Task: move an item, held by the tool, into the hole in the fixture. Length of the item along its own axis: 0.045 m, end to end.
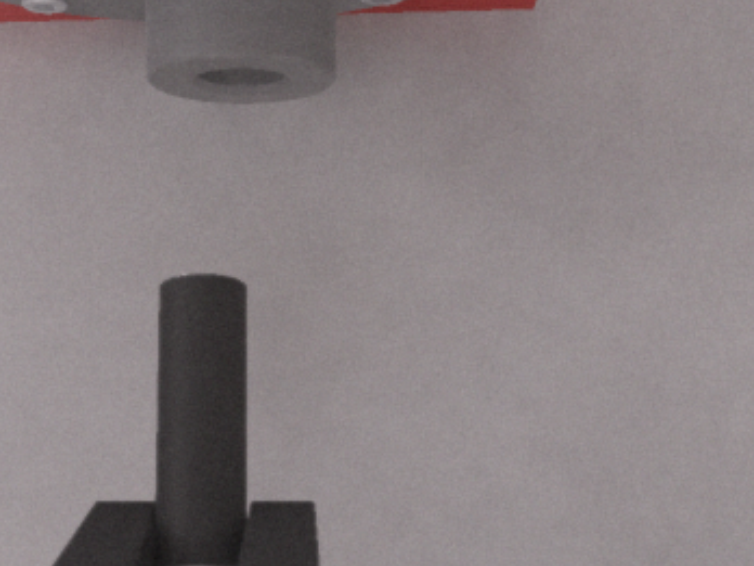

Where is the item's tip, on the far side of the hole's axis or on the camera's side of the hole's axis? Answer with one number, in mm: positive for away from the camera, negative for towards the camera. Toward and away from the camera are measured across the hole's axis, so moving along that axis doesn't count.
-8.3
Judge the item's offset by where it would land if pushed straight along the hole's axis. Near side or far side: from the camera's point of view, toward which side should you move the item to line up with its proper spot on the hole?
Far side
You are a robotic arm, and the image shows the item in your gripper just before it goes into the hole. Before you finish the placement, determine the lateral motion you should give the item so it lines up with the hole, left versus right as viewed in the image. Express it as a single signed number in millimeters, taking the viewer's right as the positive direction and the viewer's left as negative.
+4.9 mm
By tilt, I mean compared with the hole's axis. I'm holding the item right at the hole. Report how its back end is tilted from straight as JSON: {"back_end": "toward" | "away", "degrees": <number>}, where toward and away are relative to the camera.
{"back_end": "toward", "degrees": 10}
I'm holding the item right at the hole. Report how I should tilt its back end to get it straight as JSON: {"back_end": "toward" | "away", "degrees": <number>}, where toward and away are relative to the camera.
{"back_end": "away", "degrees": 10}
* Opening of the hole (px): [241, 81]
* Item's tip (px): [203, 284]
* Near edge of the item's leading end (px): [202, 272]
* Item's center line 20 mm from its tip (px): [201, 450]
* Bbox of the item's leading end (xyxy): [160, 272, 245, 295]
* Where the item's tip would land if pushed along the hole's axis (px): [202, 64]
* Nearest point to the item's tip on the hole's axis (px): [243, 291]
